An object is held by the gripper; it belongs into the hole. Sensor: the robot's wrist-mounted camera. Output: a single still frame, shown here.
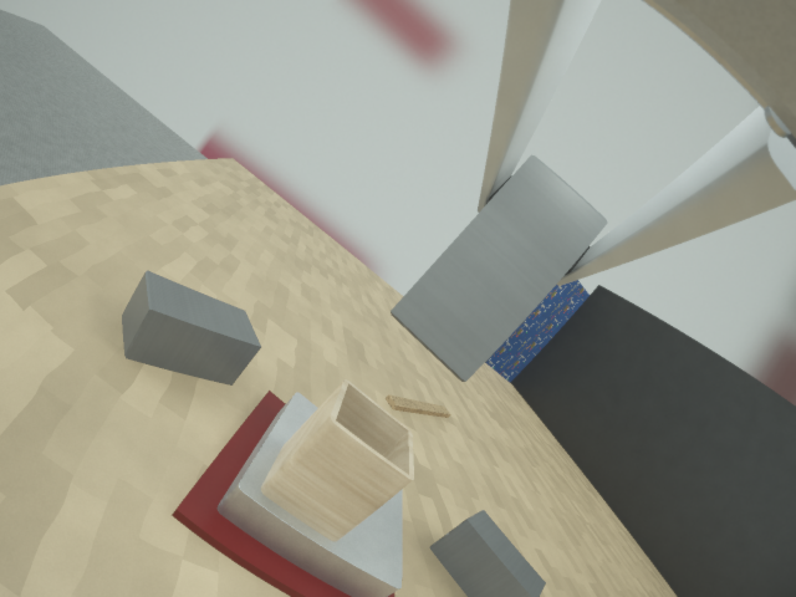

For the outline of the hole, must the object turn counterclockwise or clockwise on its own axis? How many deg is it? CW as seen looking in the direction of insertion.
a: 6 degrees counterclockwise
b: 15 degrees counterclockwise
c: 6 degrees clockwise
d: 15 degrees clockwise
b
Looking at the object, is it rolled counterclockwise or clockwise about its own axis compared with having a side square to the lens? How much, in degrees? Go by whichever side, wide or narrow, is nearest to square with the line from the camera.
0 degrees
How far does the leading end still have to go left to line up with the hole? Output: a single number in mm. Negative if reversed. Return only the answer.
-7.4
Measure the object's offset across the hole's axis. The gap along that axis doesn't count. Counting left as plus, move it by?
-7.4 mm
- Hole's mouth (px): [376, 426]
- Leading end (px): [431, 342]
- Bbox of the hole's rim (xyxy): [335, 383, 409, 475]
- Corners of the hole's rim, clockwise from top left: [348, 383], [408, 430], [409, 475], [335, 420]
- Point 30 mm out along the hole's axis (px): [427, 375]
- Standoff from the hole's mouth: 40.6 mm
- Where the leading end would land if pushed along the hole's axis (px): [361, 415]
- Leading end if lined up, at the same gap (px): [446, 355]
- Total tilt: 0 degrees
